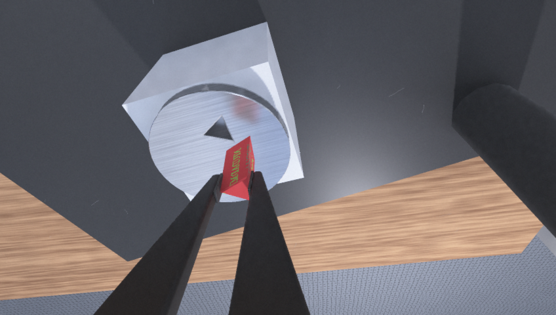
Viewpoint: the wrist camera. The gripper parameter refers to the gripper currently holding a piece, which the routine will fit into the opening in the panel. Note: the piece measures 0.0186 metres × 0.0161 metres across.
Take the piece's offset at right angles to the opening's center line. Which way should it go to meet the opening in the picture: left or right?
Left

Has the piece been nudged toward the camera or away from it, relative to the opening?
Toward it

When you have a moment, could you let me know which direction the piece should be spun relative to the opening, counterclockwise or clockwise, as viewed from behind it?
Counterclockwise

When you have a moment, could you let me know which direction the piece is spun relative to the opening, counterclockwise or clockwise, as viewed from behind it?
Clockwise
